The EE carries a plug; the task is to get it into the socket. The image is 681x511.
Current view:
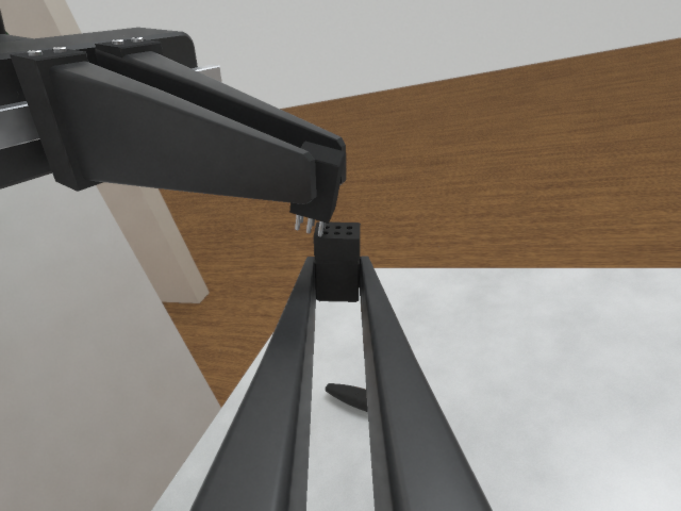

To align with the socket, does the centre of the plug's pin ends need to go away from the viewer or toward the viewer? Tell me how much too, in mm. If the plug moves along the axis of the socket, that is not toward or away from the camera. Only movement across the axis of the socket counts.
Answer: away, 0.8 mm

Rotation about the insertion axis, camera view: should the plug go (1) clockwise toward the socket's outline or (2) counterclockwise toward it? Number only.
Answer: 2

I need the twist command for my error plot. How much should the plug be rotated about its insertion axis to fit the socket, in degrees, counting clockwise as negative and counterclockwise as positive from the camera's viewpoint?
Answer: 10°

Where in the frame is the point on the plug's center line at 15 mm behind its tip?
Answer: (316, 186)

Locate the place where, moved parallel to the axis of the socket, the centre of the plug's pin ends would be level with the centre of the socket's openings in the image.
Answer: (310, 232)

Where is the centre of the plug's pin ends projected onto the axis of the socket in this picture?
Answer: (337, 226)

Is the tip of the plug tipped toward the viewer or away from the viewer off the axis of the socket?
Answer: away

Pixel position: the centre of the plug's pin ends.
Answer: (310, 228)

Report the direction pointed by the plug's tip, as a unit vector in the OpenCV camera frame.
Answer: [-0.16, 0.72, 0.67]

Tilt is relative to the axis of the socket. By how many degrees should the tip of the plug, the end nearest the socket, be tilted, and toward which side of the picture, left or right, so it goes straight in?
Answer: 9° to the right

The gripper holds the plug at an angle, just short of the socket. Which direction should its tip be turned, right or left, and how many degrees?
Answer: Right, 9 degrees

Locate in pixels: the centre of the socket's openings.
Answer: (337, 230)

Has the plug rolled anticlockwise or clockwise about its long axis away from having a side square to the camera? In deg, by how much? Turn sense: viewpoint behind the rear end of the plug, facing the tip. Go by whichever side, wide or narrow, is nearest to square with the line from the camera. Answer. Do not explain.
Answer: clockwise, 11°

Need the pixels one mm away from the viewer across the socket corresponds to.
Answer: 1.6

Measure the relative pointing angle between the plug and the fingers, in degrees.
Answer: 104°

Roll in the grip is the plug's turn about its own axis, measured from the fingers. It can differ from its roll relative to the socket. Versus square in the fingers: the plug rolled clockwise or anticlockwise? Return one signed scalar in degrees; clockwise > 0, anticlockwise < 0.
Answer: -24

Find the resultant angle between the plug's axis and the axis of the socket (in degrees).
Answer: 14°
